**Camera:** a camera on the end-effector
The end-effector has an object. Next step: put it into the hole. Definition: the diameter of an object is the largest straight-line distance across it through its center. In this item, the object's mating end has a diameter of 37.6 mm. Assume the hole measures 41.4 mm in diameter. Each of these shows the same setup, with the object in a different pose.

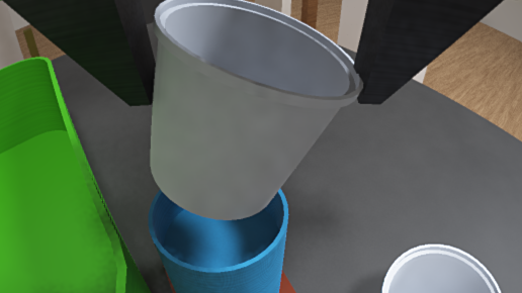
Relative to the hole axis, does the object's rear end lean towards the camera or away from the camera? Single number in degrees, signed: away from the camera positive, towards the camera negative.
-4
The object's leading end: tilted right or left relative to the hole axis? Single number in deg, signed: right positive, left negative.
-19
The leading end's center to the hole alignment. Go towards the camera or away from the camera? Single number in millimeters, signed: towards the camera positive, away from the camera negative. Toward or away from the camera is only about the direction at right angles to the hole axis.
4
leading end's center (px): x=215, y=166
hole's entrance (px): x=217, y=209
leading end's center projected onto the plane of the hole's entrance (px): x=218, y=199

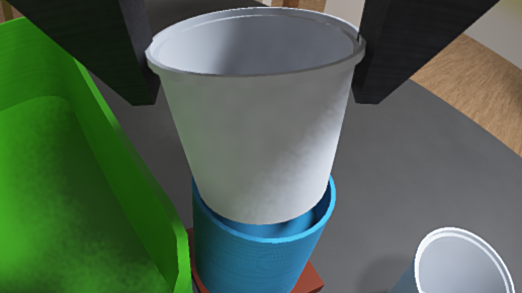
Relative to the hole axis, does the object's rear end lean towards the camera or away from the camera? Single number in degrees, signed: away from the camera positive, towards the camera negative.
3
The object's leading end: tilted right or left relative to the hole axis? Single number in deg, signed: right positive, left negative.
10
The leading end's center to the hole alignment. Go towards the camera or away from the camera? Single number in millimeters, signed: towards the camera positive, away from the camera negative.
-2
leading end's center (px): x=262, y=174
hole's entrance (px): x=265, y=180
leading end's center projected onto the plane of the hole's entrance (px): x=260, y=184

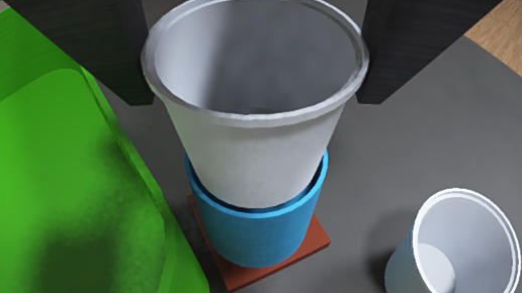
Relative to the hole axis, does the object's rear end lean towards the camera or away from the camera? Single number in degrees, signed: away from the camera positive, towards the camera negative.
0
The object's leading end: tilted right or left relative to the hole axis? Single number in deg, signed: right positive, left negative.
0
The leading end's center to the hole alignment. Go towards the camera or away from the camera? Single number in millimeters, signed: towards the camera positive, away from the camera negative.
-1
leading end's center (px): x=255, y=152
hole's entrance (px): x=255, y=152
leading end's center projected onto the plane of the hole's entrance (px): x=255, y=153

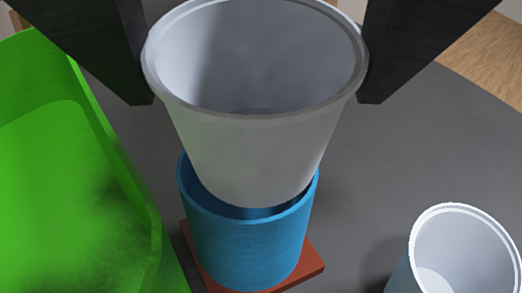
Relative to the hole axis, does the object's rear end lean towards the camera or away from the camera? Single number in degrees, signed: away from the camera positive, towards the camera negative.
-9
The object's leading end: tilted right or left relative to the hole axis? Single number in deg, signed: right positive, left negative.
1
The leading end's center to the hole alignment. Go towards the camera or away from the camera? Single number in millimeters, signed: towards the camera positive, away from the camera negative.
1
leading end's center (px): x=255, y=152
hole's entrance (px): x=247, y=164
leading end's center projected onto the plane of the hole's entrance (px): x=255, y=160

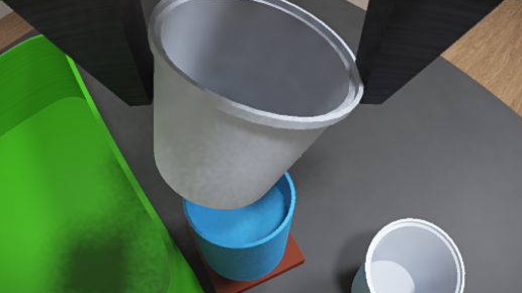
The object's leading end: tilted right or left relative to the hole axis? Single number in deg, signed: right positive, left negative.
-19
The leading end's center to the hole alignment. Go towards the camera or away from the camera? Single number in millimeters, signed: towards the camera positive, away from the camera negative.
-3
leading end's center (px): x=217, y=152
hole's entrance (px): x=238, y=194
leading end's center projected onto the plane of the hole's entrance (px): x=225, y=204

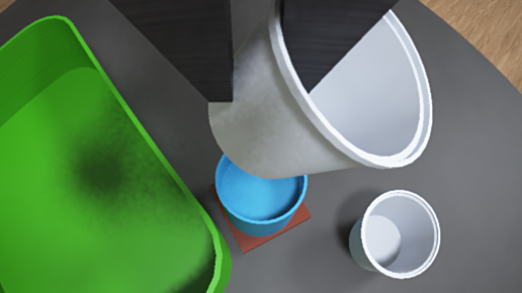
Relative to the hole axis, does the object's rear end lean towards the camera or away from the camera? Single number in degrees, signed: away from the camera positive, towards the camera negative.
-2
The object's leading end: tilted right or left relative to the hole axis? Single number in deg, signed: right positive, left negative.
-30
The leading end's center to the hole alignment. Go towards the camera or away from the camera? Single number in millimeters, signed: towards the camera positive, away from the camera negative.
0
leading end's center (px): x=266, y=118
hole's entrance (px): x=261, y=178
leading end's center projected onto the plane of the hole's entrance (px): x=261, y=178
